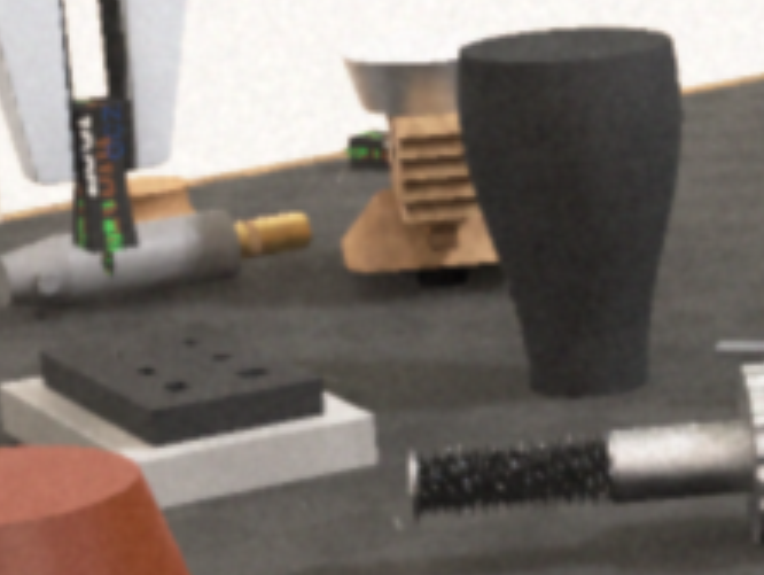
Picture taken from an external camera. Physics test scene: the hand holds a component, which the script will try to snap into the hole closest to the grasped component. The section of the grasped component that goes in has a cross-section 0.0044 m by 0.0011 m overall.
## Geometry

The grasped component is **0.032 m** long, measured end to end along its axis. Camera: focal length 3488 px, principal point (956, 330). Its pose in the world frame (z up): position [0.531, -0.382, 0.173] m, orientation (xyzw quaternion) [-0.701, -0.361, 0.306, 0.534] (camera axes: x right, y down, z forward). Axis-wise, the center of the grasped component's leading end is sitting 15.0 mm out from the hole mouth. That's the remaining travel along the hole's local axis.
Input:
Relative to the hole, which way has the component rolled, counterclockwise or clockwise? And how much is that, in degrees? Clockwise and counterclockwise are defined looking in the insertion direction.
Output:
Can't tell exactly from this view: probably between 29° clockwise and 36° counterclockwise. A closer look or another angle would help.

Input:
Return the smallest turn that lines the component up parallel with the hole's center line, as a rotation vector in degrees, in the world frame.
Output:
[0, 0, 0]

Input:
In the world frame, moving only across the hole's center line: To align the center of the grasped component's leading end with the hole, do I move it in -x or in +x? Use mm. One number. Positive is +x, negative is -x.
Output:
0.0

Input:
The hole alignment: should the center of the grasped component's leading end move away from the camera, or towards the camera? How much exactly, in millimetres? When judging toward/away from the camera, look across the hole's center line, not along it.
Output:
Hard to tell from this view: probably between 7.0 mm towards and 4.0 mm away. I'd look again from closer, or from another side.

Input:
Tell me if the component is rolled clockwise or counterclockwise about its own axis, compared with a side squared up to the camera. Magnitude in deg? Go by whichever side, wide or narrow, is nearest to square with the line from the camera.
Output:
Unclear from this view: somewhere between 21° clockwise and 44° counterclockwise. A closer look or another angle would help.

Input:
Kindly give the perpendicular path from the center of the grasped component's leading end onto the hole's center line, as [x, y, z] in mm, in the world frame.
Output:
[0.0, -0.1, 0.0]

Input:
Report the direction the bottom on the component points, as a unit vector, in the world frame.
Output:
[0.00, 0.00, -1.00]

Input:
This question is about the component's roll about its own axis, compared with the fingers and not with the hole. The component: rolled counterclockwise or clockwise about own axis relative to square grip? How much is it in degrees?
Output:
Can't tell exactly from this view: somewhere between 54° clockwise and 10° counterclockwise. I'd look again from closer, or from another side.
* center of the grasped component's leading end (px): (109, 275)
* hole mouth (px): (117, 355)
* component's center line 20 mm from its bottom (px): (98, 166)
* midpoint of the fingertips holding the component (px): (99, 175)
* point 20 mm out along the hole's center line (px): (105, 248)
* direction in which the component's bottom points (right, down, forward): [0.04, 0.97, 0.24]
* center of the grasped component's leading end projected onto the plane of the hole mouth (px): (117, 355)
